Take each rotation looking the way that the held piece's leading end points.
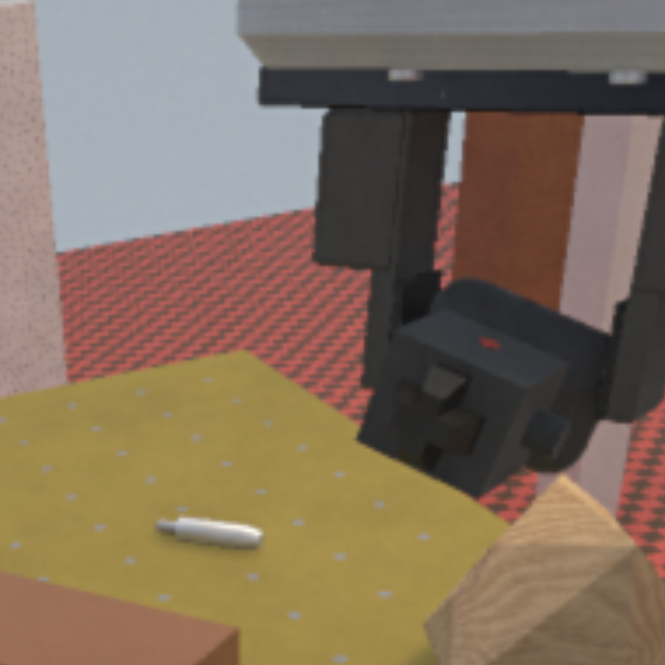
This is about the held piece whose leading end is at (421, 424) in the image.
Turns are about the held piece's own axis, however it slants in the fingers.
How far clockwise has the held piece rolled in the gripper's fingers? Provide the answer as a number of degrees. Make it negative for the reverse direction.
-16

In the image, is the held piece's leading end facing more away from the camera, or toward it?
toward

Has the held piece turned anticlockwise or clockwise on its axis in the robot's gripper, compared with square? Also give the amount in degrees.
anticlockwise, 16°
